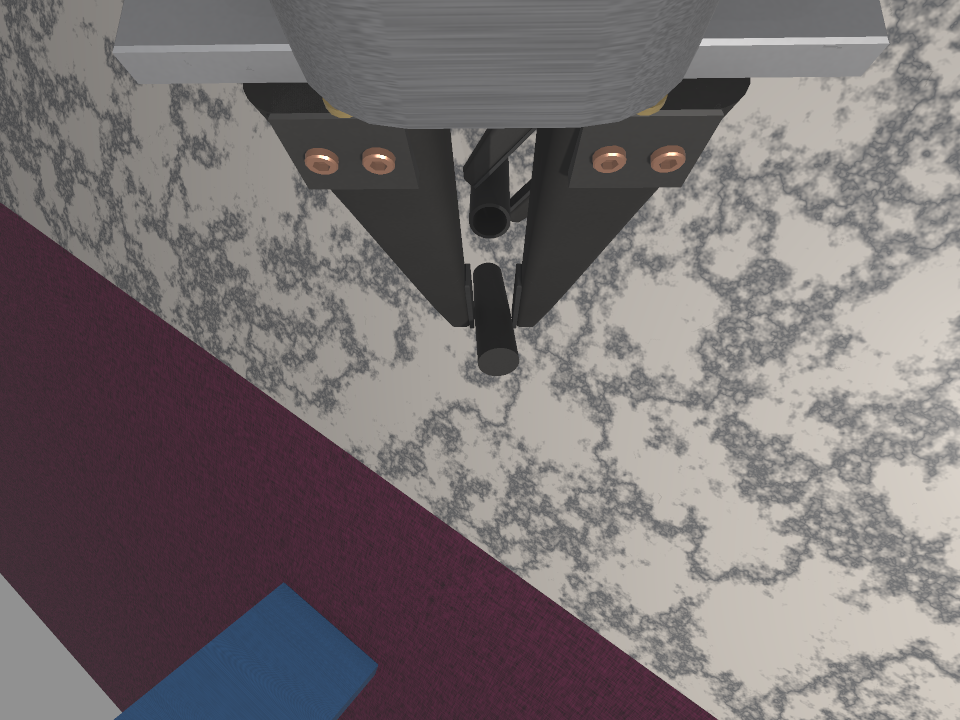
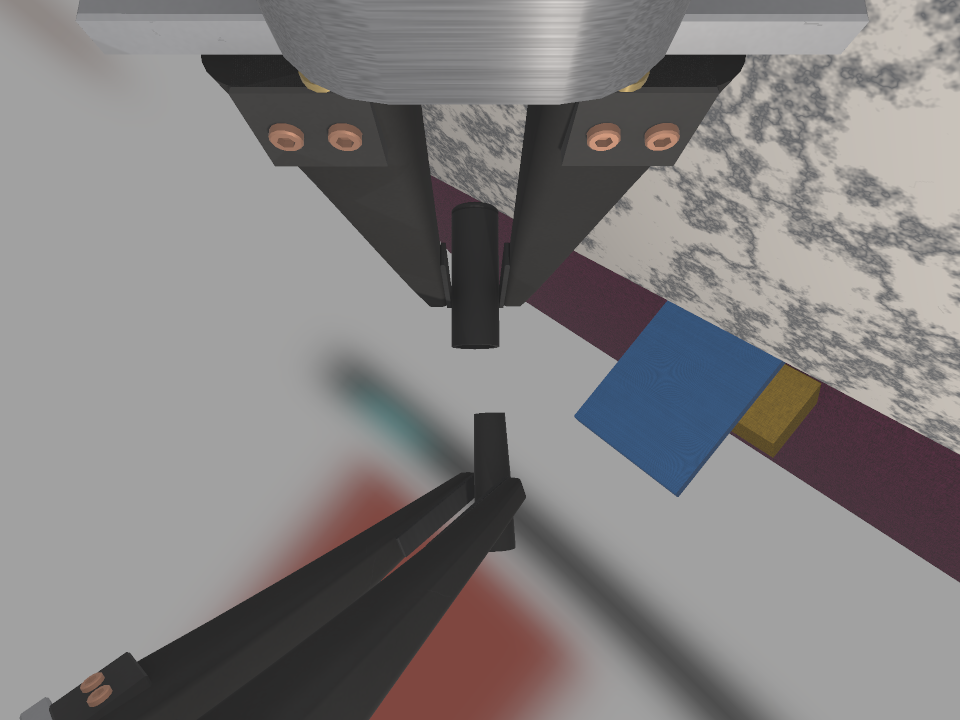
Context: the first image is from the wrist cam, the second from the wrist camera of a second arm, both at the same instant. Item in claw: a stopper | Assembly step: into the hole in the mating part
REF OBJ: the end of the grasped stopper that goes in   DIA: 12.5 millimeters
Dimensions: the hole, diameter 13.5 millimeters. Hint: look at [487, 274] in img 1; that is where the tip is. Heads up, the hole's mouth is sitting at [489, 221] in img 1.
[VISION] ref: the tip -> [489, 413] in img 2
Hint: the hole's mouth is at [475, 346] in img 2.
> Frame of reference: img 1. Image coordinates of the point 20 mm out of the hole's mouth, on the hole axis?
[489, 253]
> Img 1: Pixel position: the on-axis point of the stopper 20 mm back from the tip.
[491, 310]
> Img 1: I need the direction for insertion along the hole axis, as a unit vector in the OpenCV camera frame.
[0.02, -0.75, 0.66]
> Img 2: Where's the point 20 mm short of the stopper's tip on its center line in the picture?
[492, 472]
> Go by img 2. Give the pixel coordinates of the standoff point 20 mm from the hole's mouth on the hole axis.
[475, 405]
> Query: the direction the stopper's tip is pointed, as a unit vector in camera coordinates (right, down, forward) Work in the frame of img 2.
[-0.04, -0.98, 0.18]
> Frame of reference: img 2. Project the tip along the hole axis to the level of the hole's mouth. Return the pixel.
[489, 348]
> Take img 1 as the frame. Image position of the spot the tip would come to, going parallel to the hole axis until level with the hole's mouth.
[487, 237]
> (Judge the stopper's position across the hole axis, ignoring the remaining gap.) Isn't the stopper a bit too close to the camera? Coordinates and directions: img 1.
No
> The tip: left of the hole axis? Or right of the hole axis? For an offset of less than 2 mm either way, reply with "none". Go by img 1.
none
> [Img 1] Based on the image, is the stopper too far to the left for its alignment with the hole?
Yes
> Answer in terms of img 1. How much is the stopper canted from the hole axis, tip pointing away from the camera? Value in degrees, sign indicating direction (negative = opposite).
2
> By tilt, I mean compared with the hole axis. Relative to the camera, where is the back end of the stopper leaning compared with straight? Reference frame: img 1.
Toward the camera
